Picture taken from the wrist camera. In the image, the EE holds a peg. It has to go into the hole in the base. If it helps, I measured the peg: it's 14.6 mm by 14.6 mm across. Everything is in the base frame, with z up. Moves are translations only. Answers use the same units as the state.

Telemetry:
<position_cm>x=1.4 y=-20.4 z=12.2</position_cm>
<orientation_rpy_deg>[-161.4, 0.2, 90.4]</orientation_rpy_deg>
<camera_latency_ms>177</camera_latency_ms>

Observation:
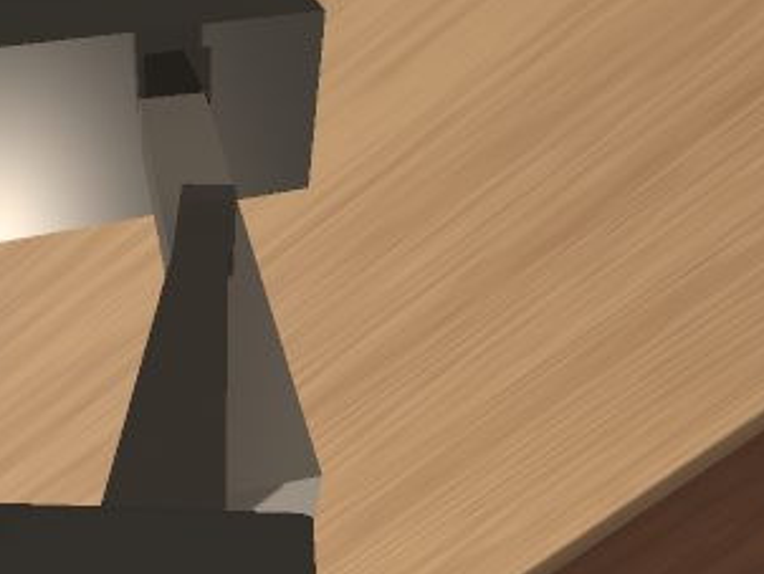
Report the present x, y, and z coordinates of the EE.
x=1.4 y=-20.4 z=12.2
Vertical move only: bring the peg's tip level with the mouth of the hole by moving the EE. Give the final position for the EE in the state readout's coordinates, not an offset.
x=1.4 y=-20.4 z=11.4
